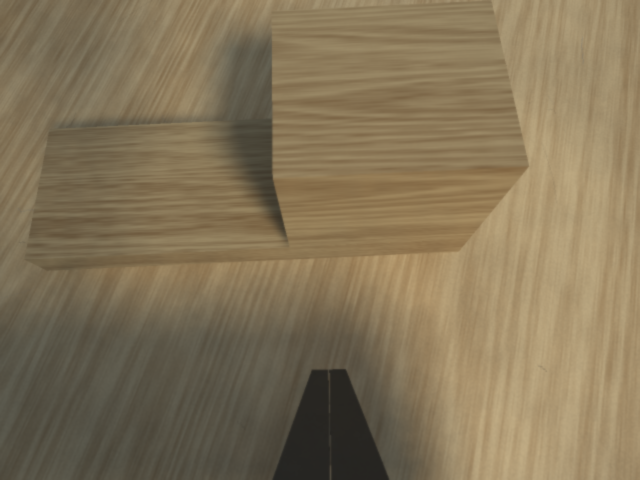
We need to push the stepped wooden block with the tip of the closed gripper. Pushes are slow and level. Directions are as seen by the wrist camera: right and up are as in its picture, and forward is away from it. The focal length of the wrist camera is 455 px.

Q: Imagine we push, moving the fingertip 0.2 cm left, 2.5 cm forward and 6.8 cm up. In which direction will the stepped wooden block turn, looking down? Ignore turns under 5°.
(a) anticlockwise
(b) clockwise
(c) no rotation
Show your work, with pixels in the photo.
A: The push goes from (329, 378) to (322, 180).
In the photo, it goes mostly up.
The center of mass is at (321, 160). Projected to the push's height, it's at (322, 180).
The push's line passes through the center of mass.
Pushing up, through the center of mass, slides it with almost no turn.
Answer: c

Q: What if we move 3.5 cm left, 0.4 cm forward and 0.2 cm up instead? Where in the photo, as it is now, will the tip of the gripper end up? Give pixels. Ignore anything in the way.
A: (223, 368)

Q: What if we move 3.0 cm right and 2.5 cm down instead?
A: (420, 453)

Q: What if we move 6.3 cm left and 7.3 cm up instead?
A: (135, 154)
